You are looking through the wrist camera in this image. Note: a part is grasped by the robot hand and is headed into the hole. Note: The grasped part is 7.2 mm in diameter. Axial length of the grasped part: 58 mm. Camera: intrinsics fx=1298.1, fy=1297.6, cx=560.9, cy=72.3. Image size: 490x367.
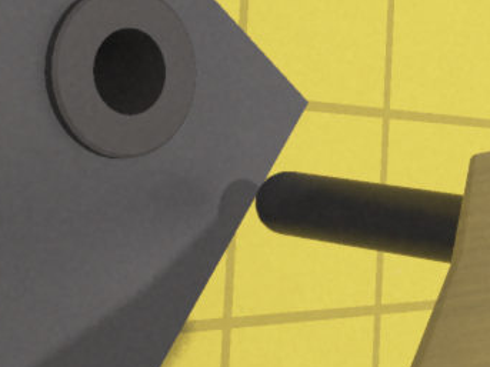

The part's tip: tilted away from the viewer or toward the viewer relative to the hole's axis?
toward

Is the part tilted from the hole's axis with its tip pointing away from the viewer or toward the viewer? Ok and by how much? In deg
toward, 3°

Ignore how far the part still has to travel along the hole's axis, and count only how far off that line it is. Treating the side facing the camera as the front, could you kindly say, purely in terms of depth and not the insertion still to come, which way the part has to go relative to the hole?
Toward the front

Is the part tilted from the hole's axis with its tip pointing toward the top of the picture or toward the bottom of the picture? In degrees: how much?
up, 5°

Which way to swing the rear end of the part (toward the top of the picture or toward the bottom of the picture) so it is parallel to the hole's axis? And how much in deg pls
up, 5°

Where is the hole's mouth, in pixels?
[130, 71]

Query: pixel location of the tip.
[264, 199]

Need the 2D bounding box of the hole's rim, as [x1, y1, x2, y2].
[93, 27, 165, 115]

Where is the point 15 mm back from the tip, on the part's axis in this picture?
[368, 215]

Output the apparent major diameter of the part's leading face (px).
29 px

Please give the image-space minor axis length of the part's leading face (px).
20 px

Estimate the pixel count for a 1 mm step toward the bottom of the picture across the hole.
9.5

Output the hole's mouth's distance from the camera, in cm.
14.4 cm

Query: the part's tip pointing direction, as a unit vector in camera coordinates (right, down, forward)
[-0.86, -0.07, 0.51]

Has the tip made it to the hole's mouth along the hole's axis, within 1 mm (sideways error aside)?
no

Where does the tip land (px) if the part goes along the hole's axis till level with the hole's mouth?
[242, 198]
